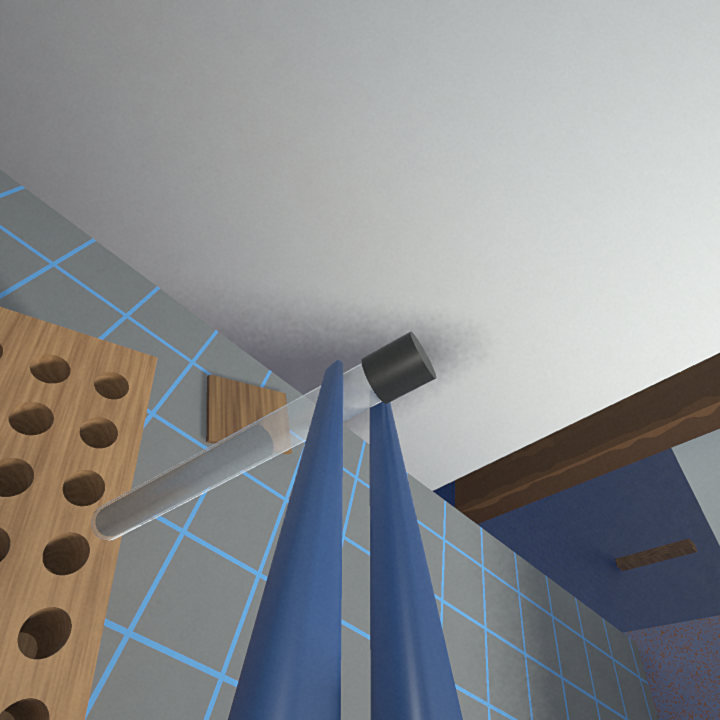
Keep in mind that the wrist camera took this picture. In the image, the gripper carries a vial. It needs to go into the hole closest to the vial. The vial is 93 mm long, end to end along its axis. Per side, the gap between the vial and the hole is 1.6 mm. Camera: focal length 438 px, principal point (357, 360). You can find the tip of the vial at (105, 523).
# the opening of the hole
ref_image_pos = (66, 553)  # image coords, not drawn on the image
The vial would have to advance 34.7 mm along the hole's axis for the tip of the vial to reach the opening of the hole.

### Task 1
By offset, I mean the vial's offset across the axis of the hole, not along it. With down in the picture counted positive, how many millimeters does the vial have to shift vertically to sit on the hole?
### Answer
-1.6 mm
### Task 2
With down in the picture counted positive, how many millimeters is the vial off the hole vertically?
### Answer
1.6 mm
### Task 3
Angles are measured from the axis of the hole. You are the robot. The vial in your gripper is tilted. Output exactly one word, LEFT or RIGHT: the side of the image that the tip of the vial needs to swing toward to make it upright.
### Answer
RIGHT
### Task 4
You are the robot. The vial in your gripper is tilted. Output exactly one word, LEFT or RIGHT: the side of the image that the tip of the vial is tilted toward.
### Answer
LEFT
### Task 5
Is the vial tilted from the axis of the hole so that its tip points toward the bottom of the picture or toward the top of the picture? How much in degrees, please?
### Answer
10° down
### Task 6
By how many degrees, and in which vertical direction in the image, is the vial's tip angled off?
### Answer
10° down
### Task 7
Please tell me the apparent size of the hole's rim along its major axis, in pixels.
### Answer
50
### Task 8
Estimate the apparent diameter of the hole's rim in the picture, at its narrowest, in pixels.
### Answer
41
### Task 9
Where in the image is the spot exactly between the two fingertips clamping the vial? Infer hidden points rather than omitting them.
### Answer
(357, 377)
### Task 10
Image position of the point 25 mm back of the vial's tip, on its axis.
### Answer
(177, 485)
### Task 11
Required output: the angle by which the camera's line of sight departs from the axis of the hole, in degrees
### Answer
18
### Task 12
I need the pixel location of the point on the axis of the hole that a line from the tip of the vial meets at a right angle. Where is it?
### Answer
(103, 516)
